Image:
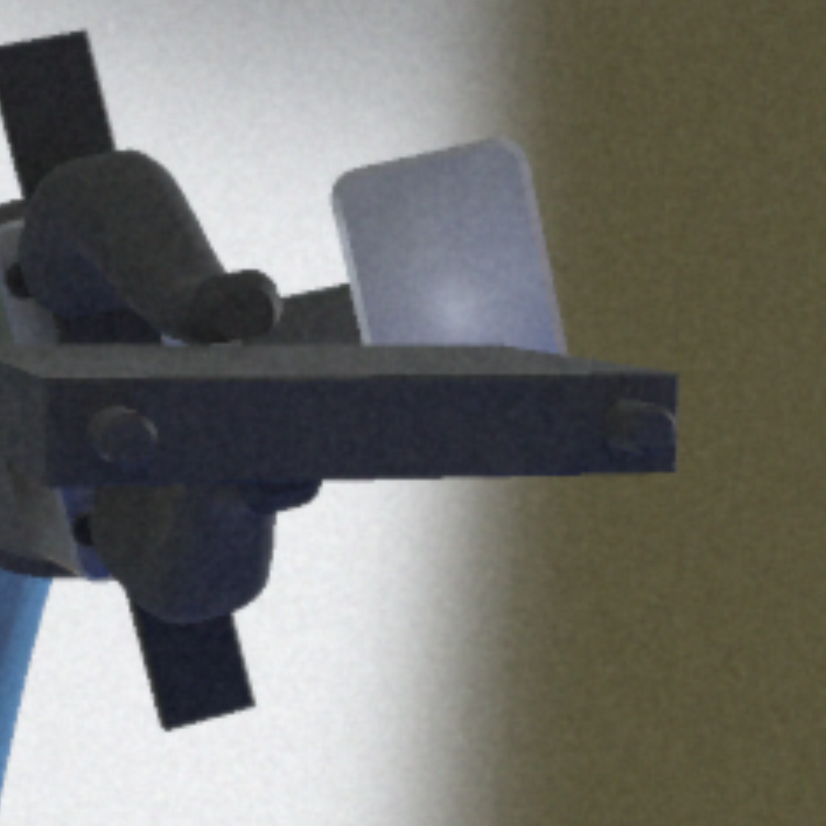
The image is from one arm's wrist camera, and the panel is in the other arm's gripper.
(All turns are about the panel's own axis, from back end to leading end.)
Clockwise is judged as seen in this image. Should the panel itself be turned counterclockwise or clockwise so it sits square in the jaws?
Counterclockwise
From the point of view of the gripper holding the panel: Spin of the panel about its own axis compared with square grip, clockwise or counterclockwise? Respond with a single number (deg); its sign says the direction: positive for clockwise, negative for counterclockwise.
-12
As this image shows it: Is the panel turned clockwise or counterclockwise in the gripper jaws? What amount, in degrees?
Clockwise, 12°
